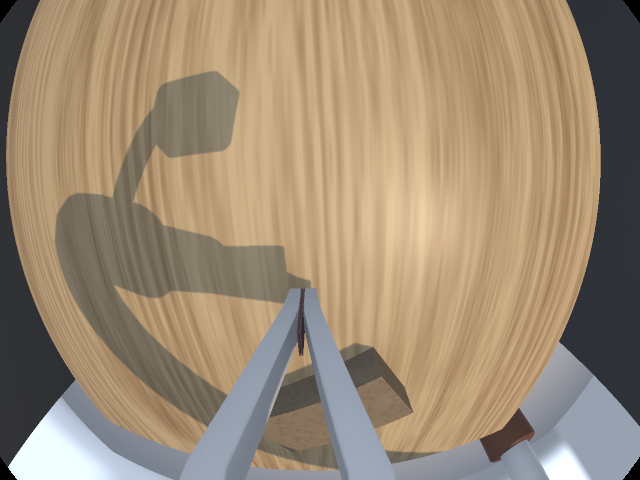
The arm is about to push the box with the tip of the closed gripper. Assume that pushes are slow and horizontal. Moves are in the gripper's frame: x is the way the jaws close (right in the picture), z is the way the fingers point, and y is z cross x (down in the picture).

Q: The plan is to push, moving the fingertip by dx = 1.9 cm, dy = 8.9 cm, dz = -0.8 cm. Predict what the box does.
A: It slides, and turns clockwise by about 35° (seen from above).
